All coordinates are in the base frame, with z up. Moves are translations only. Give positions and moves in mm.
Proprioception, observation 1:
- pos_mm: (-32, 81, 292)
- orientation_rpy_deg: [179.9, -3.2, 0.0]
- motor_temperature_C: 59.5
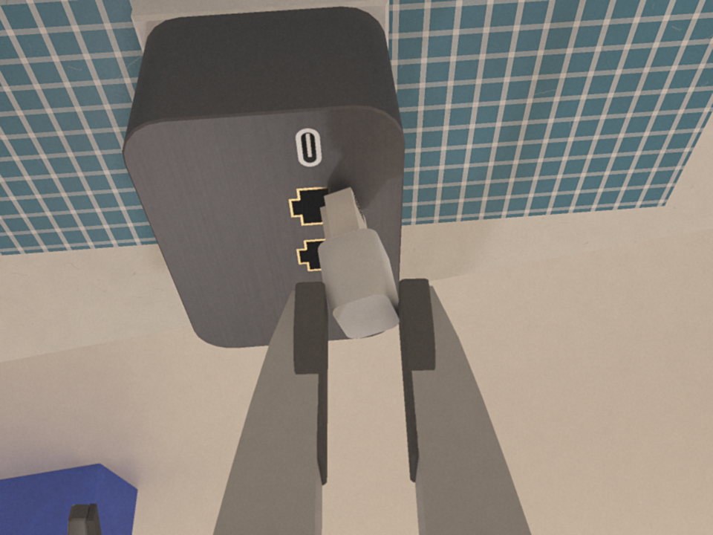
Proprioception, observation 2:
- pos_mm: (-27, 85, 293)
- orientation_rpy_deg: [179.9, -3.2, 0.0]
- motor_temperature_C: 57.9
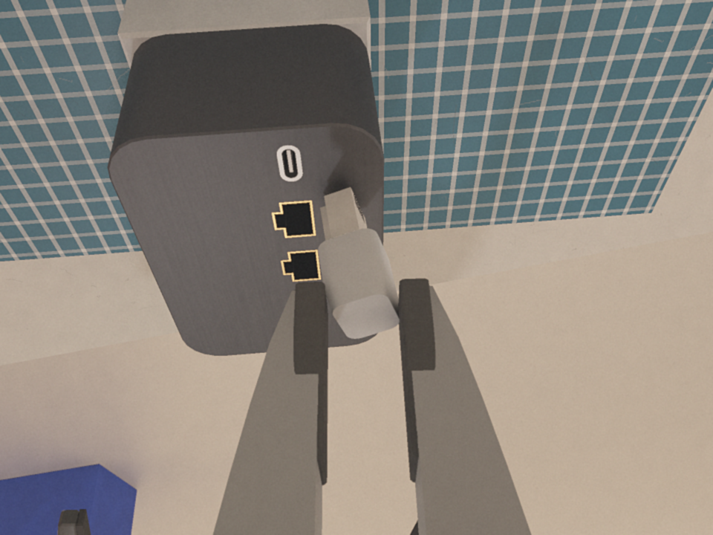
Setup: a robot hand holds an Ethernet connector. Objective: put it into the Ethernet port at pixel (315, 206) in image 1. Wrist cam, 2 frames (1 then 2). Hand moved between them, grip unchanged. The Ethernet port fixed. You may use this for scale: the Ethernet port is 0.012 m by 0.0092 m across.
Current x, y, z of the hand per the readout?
(-27, 85, 293)
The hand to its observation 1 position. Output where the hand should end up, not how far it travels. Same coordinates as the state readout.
(-32, 81, 292)
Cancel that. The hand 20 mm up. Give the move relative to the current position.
(0, 0, 20)
